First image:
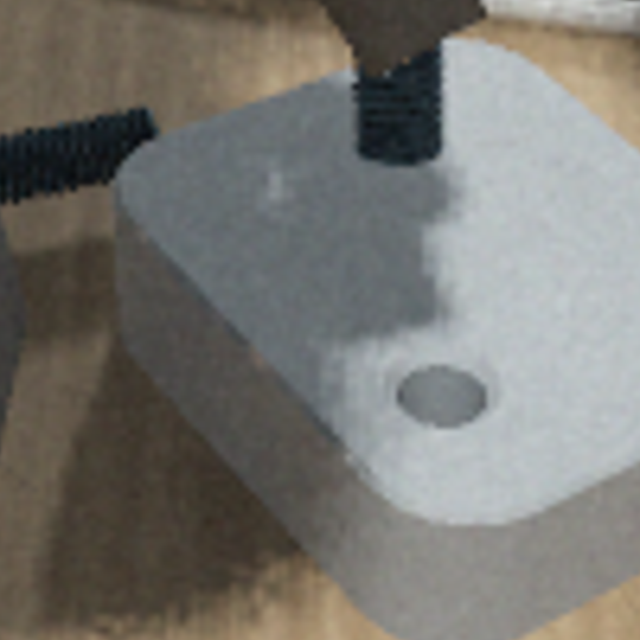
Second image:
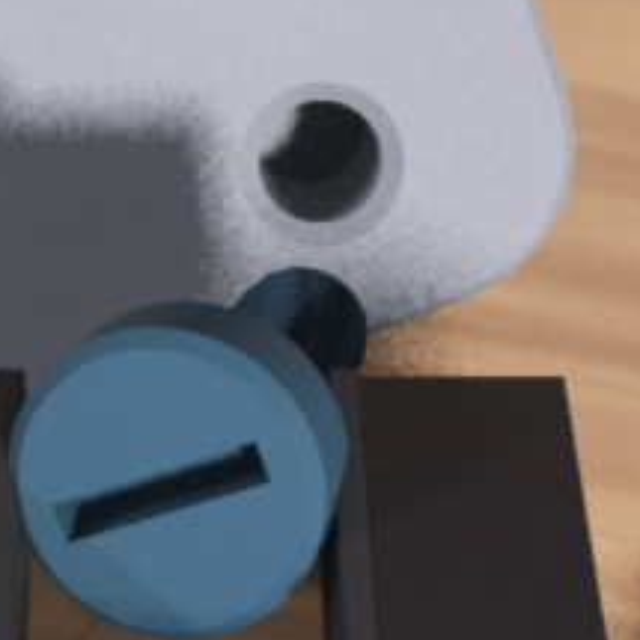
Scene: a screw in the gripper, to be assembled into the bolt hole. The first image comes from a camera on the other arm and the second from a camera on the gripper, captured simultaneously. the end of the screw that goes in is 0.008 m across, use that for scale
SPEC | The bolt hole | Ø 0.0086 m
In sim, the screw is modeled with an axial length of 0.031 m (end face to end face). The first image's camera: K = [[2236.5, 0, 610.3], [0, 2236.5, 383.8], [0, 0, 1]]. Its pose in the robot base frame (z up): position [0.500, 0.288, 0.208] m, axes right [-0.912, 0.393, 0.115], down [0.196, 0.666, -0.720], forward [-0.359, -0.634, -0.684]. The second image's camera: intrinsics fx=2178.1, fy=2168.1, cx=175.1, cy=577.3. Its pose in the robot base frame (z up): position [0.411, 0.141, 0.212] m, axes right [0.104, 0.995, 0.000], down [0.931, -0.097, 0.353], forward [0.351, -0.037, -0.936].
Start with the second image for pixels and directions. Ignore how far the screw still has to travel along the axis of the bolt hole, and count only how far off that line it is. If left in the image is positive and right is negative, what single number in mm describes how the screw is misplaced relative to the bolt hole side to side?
+3 mm
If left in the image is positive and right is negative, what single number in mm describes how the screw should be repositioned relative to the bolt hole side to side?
-3 mm
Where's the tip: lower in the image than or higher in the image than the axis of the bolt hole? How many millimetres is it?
lower, 5 mm
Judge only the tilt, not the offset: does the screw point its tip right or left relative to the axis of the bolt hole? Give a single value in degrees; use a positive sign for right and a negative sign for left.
16
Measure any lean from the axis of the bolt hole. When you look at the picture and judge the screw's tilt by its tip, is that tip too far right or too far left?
The tip is too far right.
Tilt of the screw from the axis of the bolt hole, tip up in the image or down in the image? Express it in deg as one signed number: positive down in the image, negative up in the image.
0
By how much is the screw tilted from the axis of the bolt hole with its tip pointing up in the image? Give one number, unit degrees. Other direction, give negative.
0
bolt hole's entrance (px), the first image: [443, 385]
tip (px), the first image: [400, 150]
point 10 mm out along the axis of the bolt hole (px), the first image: [450, 306]
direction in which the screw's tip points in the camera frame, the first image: [-0.02, 0.88, 0.48]
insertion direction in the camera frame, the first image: [-0.11, 0.72, 0.68]
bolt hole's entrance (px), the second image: [321, 165]
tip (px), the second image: [303, 330]
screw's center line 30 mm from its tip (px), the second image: [162, 490]
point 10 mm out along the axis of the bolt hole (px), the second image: [331, 192]
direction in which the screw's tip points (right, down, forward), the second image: [0.27, -0.35, 0.90]
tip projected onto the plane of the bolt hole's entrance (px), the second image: [282, 236]
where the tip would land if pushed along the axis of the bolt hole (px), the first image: [385, 373]
